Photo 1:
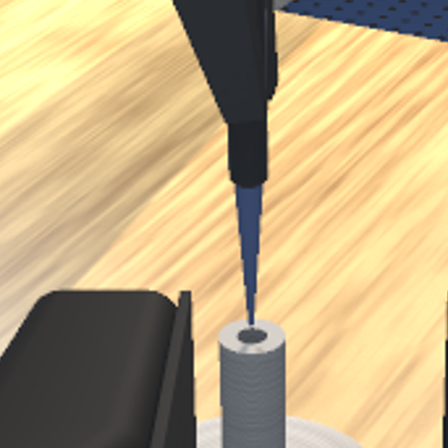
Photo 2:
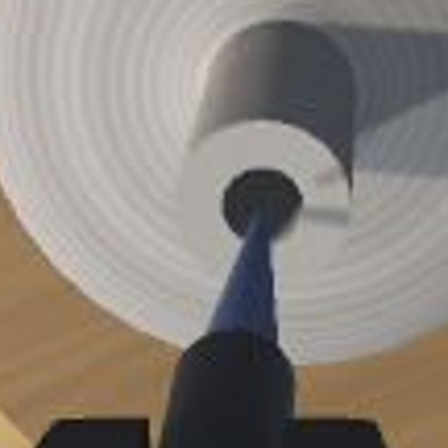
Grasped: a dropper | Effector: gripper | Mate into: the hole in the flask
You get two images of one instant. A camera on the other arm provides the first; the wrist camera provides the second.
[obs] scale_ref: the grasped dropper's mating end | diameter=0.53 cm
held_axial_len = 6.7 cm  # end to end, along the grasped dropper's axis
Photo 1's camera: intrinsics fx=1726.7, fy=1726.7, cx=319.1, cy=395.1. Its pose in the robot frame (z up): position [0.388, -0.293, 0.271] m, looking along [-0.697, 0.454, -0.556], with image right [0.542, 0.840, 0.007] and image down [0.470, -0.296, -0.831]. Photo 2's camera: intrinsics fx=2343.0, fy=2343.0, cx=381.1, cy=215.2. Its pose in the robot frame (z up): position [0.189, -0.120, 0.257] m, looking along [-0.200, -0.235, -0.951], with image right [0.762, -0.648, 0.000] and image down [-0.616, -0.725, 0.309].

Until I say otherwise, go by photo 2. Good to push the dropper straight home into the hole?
Yes. It's lined up and straight, so push it straight in.
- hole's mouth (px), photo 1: x=252, y=336
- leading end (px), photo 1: x=251, y=324
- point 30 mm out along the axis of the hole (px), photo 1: x=249, y=193
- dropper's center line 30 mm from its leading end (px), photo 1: x=248, y=180
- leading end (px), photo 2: x=261, y=219
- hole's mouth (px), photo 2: x=262, y=206
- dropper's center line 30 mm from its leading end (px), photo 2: x=235, y=381
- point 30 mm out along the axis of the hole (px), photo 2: x=237, y=363
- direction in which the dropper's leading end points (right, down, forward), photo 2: [0.00, -0.31, 0.95]
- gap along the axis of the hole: 2.5 mm
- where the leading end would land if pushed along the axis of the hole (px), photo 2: x=262, y=208
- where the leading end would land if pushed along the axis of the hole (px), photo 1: x=251, y=336
